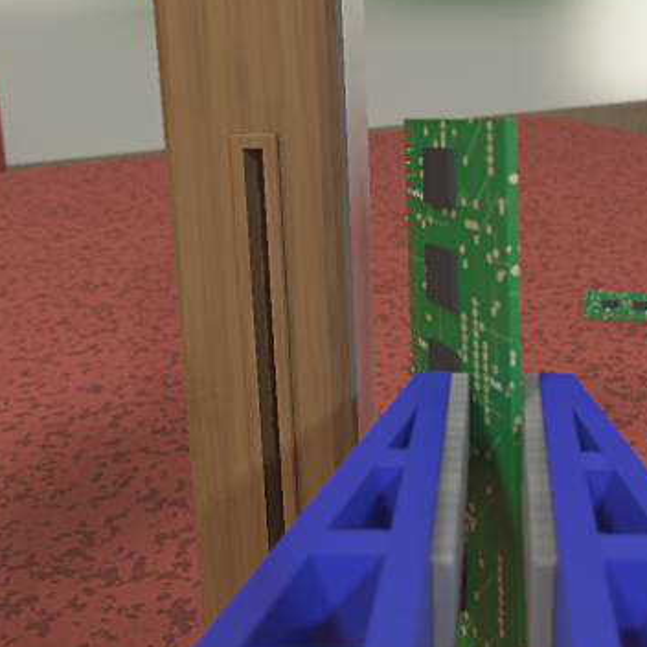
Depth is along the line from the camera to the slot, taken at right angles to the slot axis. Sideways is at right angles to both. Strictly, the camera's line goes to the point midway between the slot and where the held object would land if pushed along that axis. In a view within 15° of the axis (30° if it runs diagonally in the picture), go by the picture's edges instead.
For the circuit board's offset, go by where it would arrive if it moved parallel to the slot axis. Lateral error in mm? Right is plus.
21 mm
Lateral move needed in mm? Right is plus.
-21 mm
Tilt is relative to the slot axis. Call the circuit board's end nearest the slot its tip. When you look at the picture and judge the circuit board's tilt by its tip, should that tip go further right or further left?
The tip should go further right.
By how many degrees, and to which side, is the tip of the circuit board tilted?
21° to the left
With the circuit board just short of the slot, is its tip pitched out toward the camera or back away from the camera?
Back away from the camera
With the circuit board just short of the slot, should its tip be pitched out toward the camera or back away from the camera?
Out toward the camera
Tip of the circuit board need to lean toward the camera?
Yes
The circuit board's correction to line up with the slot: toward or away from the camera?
Away
